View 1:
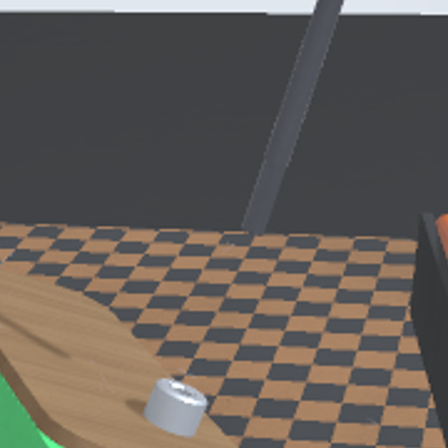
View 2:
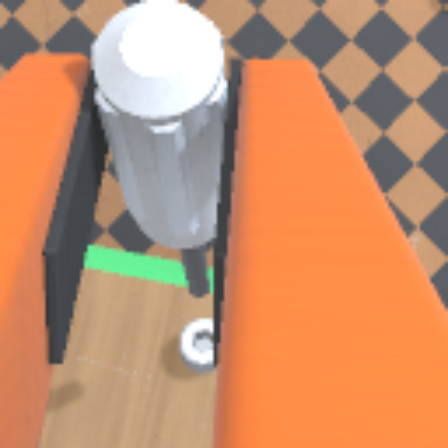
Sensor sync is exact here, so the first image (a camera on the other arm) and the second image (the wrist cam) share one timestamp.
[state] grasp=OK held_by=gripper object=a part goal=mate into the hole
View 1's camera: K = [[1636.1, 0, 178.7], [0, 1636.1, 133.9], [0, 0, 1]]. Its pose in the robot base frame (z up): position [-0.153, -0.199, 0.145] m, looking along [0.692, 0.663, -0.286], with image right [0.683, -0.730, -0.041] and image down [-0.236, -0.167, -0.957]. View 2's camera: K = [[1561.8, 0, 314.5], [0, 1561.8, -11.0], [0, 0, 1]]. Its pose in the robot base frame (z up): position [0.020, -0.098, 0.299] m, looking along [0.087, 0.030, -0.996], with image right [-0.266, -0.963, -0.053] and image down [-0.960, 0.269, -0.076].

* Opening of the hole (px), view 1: [182, 389]
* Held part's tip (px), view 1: [251, 232]
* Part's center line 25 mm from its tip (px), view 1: [311, 56]
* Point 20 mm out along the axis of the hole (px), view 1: [238, 255]
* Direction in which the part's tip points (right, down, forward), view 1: [-0.31, 0.94, 0.14]
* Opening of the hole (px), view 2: [203, 340]
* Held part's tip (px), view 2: [199, 287]
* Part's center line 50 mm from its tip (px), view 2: [178, 174]
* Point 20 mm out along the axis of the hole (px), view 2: [199, 298]
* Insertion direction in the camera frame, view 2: [-0.03, 0.50, 0.86]
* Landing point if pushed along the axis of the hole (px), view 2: [204, 337]
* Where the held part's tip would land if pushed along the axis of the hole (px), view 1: [185, 390]
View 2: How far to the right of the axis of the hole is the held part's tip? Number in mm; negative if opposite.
0.1
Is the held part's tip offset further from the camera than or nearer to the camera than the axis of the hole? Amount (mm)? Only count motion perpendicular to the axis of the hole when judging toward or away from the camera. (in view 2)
Further, 0.5 mm
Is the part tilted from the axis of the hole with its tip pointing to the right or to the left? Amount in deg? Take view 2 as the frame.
Right, 1°
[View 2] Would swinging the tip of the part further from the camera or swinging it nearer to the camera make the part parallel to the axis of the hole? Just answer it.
Nearer
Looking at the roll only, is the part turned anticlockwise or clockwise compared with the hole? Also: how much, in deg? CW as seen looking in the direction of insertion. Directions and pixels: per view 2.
Can't tell exactly from this view: somewhere between 3° anticlockwise and 36° anticlockwise. I'd look again from closer, or from another side.
